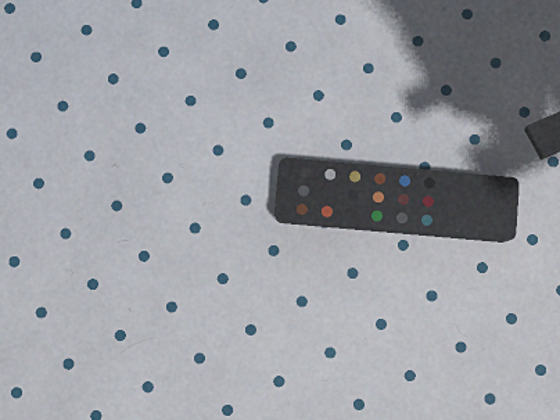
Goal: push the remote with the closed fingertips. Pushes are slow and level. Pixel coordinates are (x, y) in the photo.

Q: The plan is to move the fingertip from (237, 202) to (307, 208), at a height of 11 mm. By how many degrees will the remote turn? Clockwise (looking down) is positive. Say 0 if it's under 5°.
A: 0
